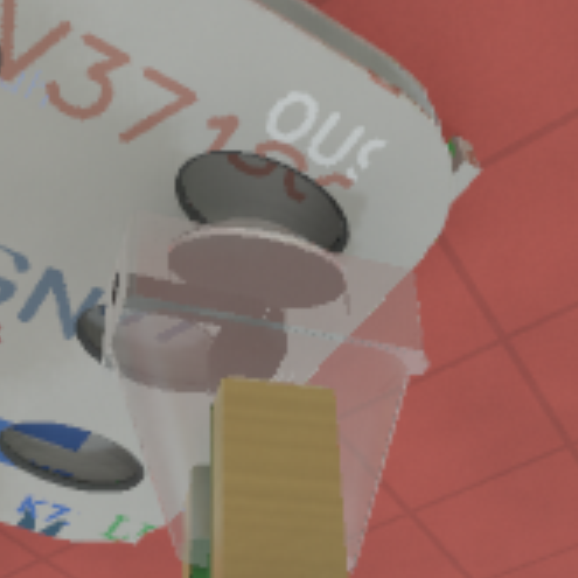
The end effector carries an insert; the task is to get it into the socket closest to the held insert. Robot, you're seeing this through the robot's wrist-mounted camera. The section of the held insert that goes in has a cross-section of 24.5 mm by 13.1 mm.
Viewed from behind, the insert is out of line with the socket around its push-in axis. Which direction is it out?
Counterclockwise
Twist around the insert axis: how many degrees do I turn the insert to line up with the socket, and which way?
16.1°, clockwise
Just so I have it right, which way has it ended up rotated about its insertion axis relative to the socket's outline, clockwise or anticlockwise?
Anticlockwise
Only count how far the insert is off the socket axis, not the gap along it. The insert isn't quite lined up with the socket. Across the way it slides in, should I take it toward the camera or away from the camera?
toward
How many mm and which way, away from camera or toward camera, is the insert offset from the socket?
1.5 mm away from the camera.
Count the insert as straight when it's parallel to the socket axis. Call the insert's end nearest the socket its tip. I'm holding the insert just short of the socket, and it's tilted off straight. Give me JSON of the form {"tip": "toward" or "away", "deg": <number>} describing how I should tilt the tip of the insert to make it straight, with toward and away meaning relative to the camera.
{"tip": "away", "deg": 8.8}
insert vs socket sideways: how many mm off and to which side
1.3 mm, left
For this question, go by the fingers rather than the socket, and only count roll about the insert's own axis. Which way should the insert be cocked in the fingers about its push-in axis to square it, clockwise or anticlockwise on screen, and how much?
anticlockwise, 6.7°
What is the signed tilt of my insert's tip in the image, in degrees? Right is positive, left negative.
4.5°
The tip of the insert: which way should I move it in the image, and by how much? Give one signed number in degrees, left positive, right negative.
4.5°
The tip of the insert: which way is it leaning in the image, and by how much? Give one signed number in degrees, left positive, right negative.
-4.5°
